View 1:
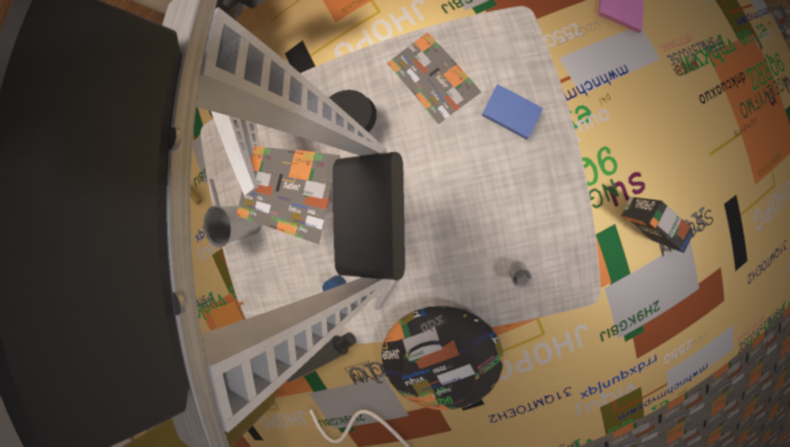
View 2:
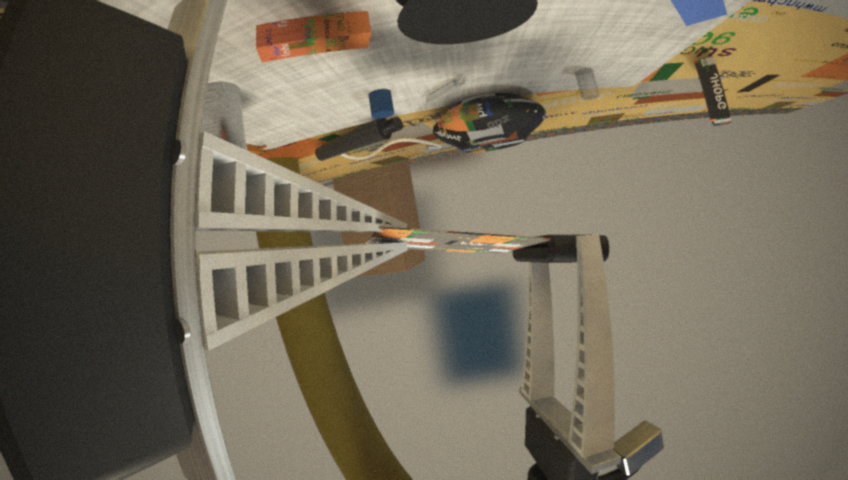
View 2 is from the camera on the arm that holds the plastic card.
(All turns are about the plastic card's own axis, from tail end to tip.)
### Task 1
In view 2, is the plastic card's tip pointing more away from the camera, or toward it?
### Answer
Away
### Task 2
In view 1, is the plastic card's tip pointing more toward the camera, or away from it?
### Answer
Toward
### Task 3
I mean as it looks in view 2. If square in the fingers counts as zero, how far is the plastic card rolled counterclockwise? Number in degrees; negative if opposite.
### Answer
+10
